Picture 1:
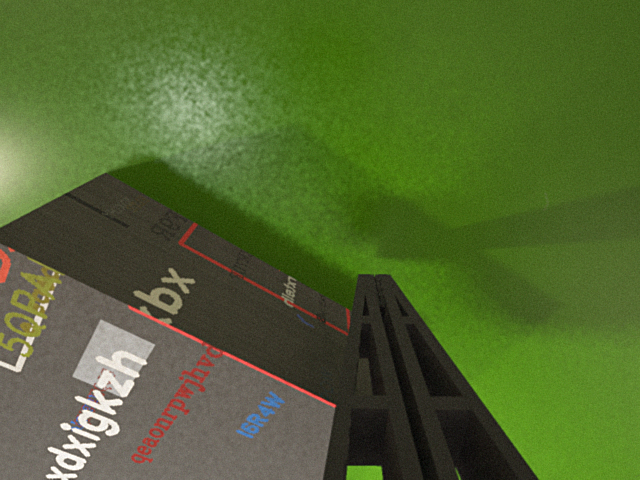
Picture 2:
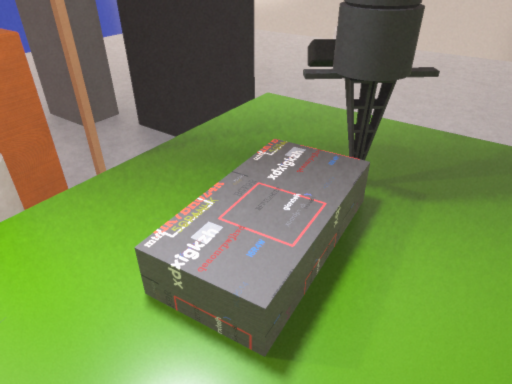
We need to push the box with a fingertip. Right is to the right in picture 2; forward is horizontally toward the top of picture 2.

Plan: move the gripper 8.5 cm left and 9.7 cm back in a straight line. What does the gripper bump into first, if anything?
The box
